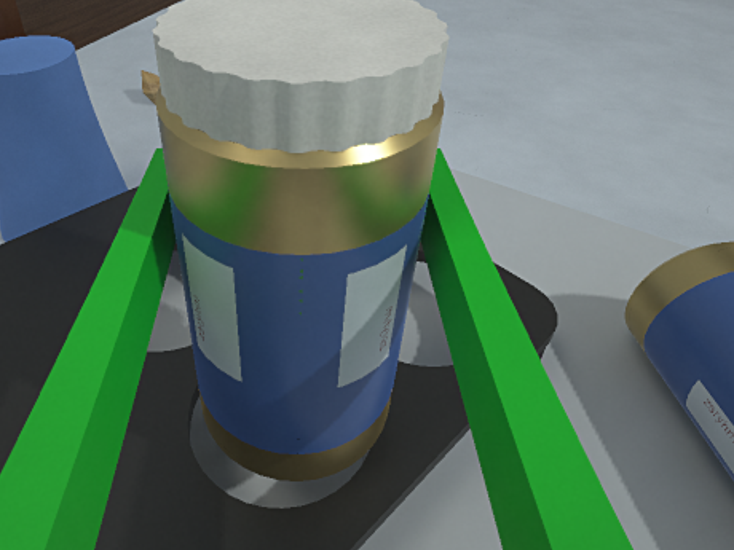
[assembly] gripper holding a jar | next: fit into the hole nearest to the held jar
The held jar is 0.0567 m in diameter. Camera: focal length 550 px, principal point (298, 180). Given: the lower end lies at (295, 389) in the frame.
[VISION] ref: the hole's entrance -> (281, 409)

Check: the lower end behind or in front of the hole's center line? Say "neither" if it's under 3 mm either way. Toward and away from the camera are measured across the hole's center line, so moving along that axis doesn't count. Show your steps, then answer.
Lower end at (295, 389), hole at (281, 409)
Gap along the axis ≈ 7.9 mm
Pushed straight in, it lands at (295, 404)
Its miss has a component of 4.2 px away from the viewer
Scale that way ≈ 2.92 px/mm
Offset = 4.2 / 2.92 = 1.4 mm
Final answer: neither

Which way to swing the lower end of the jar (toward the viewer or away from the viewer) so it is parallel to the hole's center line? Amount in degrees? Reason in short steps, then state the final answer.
If it were straight, the jar would be seen about 34° from end-on
It's seen about 34° from end-on
Its upper end leans 34 - 34 = 0°
Final answer: 0 degrees
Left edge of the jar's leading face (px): (208, 391)
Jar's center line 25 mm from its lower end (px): (296, 336)
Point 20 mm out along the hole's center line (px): (280, 369)
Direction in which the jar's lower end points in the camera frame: [-0.01, 0.82, 0.57]
